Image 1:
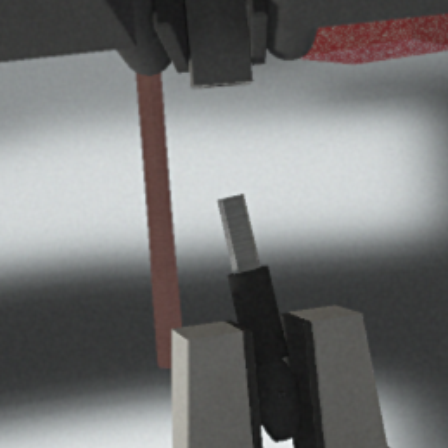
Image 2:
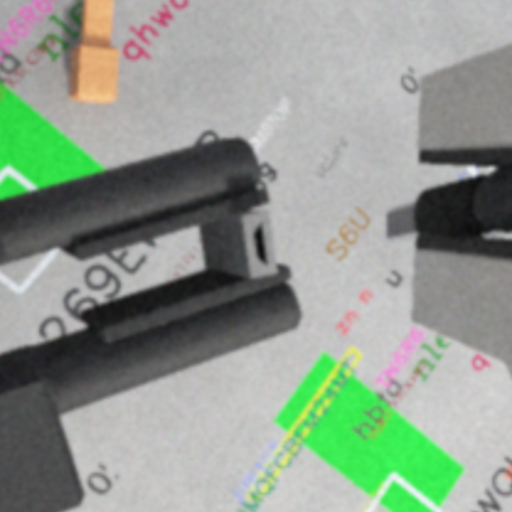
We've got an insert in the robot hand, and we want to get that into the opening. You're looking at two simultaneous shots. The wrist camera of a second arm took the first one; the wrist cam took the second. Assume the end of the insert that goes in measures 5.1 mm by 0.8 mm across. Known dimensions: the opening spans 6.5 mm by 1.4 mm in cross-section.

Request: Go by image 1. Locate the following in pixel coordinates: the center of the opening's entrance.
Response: [221, 85]

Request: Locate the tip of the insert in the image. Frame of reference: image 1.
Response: [231, 196]

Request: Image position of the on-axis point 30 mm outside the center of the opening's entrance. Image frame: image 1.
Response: [239, 278]

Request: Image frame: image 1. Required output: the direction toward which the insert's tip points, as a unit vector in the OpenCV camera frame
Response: [-0.22, -0.97, 0.10]

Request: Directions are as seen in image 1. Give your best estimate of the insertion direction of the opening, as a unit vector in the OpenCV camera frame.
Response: [-0.09, -0.99, 0.11]

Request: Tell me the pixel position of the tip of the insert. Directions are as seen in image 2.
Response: [388, 225]

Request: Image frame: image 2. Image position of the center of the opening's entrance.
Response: [260, 244]

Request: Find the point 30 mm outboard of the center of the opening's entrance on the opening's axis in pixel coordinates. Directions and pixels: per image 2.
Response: [340, 256]

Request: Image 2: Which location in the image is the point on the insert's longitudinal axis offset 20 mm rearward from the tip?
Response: [453, 211]

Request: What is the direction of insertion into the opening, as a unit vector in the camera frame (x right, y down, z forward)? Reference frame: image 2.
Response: [-0.52, -0.01, 0.86]

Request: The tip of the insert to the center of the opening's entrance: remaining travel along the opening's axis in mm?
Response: 17.6 mm

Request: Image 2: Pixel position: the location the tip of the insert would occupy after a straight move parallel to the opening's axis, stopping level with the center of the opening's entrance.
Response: [339, 221]

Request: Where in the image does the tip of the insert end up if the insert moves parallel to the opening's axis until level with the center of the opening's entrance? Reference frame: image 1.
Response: [221, 95]

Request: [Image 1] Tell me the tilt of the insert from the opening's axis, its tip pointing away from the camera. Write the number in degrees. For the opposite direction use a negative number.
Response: -1

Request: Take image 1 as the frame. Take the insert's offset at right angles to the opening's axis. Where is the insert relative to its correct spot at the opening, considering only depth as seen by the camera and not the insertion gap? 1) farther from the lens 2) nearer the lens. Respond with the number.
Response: 1

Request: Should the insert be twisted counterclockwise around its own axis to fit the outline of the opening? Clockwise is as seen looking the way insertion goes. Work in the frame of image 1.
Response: Yes

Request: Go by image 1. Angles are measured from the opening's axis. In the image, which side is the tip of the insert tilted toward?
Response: Left

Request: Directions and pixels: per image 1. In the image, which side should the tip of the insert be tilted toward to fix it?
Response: Right
